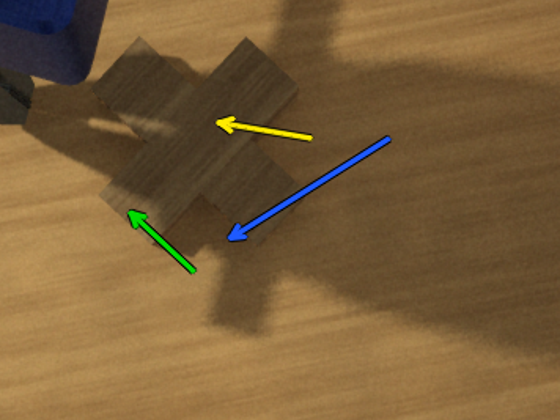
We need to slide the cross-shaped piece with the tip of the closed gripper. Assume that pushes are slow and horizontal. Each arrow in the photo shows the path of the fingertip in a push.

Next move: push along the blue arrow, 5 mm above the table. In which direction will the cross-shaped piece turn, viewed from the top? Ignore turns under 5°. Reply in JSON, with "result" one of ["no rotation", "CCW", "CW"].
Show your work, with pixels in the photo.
The push goes from (388, 139) to (230, 238).
In the photo, it goes mostly left.
The center of mass is at (201, 145).
The push's line passes below the center of mass.
Pushing left, below the center of mass, turns it clockwise.
Answer: {"result": "CW"}
